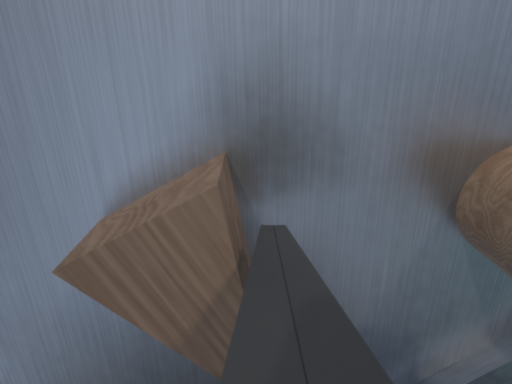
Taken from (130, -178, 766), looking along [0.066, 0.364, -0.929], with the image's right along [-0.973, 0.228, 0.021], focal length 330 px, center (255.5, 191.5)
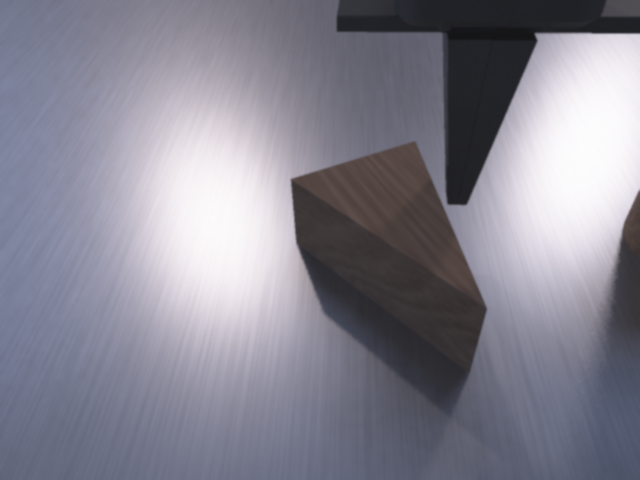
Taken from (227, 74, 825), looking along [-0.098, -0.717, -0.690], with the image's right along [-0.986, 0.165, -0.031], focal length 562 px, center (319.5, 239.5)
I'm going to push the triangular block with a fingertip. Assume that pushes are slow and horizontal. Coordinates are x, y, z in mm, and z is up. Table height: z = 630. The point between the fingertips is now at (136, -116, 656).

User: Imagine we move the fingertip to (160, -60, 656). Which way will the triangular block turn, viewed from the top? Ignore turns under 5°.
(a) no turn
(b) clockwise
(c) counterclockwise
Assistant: b
